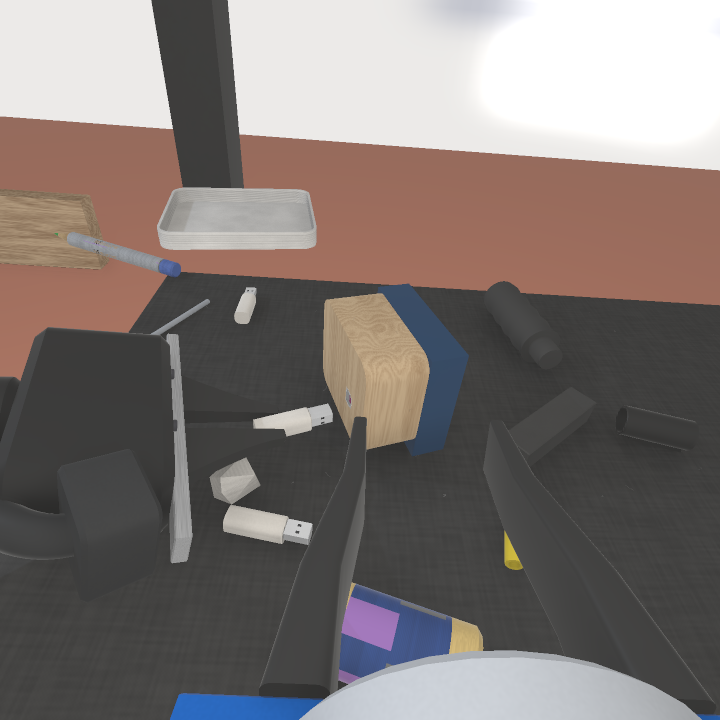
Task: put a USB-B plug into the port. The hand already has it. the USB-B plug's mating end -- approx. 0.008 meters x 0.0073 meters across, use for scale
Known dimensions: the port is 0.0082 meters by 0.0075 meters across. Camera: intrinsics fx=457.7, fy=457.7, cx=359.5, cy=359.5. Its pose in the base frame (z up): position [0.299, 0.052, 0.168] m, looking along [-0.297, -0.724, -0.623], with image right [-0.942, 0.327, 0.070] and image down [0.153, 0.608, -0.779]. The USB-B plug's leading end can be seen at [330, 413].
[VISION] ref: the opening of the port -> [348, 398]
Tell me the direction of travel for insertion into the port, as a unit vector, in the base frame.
[-1.00, 0.00, 0.00]
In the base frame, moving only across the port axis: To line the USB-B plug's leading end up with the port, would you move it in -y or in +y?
-y
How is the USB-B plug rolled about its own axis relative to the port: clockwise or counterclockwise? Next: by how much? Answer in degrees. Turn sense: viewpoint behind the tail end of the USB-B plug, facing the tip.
Hard to tell from this view: somewhere between 27 degrees clockwise and 4 degrees counterclockwise. A closer look or another angle would help.
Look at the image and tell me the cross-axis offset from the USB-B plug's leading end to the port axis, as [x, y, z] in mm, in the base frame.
[0.0, -2.9, 5.5]
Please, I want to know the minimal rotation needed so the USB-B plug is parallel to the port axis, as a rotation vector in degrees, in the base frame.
[0, 0, -4]
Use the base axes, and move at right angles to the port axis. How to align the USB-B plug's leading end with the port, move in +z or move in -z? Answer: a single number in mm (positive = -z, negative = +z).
-5.5
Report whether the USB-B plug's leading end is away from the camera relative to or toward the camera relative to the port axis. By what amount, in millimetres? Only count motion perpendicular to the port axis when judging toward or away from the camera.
2.0 mm away
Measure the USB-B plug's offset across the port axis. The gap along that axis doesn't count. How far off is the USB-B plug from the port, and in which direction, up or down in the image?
6.0 mm down
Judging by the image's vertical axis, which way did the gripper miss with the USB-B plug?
Down
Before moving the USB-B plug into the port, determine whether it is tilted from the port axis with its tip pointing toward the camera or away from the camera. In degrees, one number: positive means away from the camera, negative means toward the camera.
2
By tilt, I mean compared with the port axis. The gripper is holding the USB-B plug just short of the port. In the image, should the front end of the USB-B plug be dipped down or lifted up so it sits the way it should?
down
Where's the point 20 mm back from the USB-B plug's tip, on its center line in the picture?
[294, 422]
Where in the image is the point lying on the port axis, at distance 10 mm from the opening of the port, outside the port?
[330, 401]
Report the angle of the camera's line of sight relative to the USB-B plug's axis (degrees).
75
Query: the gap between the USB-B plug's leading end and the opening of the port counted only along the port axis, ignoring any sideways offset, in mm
10.9
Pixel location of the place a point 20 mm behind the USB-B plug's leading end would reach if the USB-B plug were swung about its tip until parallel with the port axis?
[293, 420]
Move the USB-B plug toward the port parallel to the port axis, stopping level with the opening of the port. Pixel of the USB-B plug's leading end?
[349, 409]
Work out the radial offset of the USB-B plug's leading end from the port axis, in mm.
6.3
